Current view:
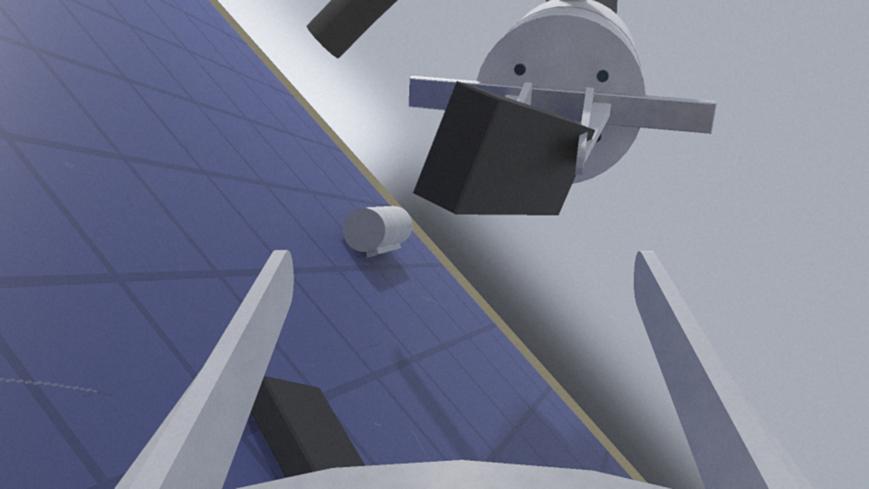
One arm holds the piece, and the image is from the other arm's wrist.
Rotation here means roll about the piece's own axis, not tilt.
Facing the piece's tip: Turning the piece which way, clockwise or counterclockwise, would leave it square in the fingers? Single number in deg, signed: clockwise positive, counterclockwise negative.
-18
